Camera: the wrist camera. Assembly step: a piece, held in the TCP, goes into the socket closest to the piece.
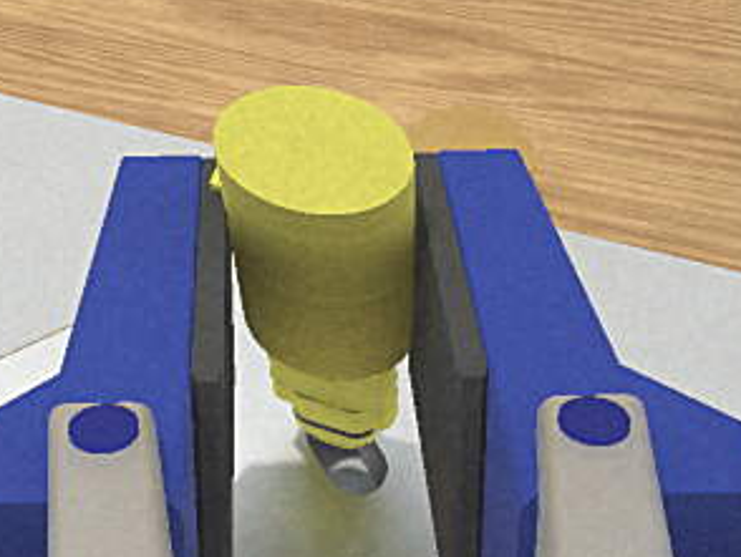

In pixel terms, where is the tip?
(338, 431)
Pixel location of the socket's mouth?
(346, 450)
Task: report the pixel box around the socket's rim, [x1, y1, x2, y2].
[306, 407, 388, 495]
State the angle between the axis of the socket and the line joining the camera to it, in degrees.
28
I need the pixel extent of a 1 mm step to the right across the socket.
9.5
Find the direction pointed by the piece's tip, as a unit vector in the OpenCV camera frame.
[0.09, 0.63, 0.77]
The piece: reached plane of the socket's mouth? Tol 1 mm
Yes
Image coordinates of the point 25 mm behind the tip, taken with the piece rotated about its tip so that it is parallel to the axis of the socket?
(338, 301)
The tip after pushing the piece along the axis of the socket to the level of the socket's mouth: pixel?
(338, 433)
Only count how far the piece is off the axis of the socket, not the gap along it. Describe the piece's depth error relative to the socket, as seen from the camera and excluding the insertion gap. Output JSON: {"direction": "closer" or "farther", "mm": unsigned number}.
{"direction": "farther", "mm": 2.0}
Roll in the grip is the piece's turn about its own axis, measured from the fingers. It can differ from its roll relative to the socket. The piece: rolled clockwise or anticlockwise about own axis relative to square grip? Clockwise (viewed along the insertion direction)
Clockwise
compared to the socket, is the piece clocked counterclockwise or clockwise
counterclockwise
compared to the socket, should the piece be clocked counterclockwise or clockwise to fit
clockwise
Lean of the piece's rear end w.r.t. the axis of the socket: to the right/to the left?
Left
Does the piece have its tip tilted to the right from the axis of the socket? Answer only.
Yes
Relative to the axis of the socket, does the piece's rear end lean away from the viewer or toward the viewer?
Toward
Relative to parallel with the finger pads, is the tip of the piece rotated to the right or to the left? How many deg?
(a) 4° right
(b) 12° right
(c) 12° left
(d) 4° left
a
